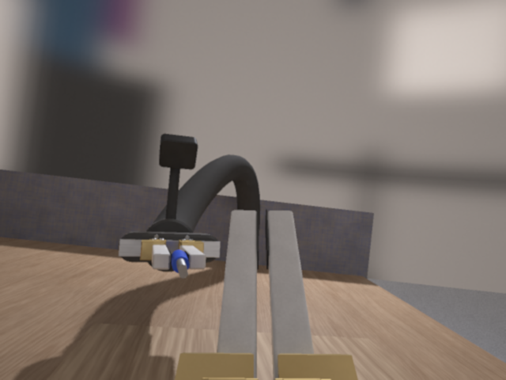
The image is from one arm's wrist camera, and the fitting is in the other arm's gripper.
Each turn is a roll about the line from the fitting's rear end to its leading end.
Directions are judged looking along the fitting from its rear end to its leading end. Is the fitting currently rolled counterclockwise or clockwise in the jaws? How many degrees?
clockwise, 15 degrees
